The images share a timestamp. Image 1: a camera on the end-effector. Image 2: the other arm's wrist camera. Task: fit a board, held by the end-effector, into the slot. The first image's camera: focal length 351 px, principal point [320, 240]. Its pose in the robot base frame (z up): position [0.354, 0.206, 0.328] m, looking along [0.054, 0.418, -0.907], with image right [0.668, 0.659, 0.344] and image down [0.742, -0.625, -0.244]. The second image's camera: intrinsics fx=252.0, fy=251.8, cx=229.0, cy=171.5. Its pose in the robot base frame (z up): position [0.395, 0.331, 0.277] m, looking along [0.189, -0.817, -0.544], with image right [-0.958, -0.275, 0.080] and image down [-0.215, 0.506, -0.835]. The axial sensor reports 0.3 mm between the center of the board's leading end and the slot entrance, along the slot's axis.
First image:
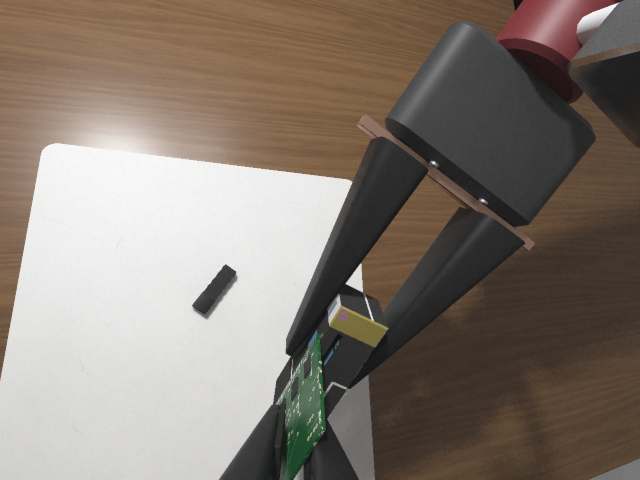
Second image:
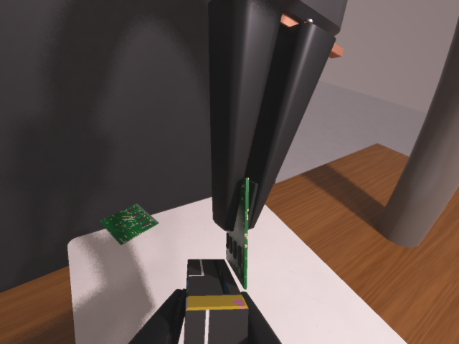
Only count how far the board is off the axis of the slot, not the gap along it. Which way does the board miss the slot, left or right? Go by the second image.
right
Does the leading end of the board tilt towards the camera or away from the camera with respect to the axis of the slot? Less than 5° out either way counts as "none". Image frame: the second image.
none
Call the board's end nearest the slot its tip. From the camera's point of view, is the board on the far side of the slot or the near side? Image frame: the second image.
The far side
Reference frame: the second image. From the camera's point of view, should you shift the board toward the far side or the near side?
The near side
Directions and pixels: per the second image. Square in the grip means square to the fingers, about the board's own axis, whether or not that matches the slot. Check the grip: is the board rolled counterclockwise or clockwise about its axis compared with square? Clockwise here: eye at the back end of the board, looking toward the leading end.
Clockwise
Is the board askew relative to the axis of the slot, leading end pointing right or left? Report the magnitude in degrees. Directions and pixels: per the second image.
1° right
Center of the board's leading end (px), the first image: [292, 377]
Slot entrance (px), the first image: [312, 379]
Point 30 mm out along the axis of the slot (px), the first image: [312, 424]
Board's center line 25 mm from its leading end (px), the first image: [290, 413]
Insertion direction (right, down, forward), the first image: [-0.02, -0.31, 0.95]
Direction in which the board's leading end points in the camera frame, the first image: [-0.04, -0.31, 0.95]
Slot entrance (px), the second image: [219, 273]
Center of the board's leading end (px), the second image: [234, 271]
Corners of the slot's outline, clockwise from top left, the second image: [212, 260], [217, 260], [230, 293], [223, 293]
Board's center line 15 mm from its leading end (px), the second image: [235, 247]
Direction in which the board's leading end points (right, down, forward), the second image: [-0.02, 1.00, -0.07]
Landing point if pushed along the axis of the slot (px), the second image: [234, 271]
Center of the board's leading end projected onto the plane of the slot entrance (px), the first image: [292, 377]
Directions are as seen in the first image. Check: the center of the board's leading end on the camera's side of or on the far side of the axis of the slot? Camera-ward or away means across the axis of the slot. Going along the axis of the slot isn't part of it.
Camera's side
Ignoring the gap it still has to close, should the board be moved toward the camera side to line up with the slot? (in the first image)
No
